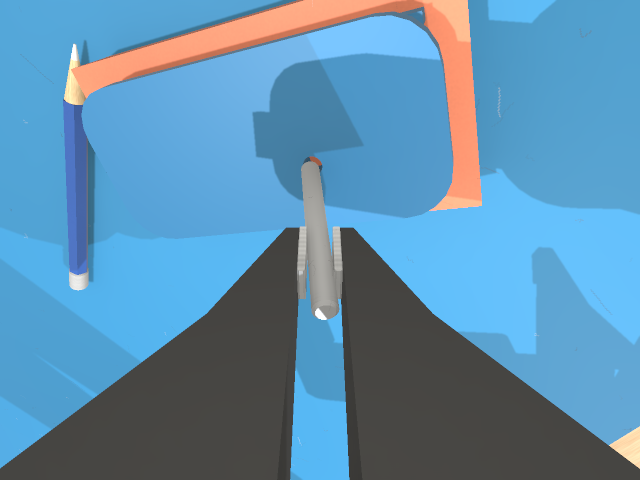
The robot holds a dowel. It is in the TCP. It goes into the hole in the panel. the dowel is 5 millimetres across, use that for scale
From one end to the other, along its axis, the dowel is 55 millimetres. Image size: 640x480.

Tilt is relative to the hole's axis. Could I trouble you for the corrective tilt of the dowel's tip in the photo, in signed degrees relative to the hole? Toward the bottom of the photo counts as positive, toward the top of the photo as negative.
+2°
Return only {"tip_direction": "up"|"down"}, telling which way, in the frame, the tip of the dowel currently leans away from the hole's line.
{"tip_direction": "up"}
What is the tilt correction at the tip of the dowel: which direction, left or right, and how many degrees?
Right, 19°
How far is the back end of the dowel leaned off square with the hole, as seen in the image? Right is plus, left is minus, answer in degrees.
19°
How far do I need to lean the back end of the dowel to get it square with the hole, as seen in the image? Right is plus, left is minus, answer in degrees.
-19°
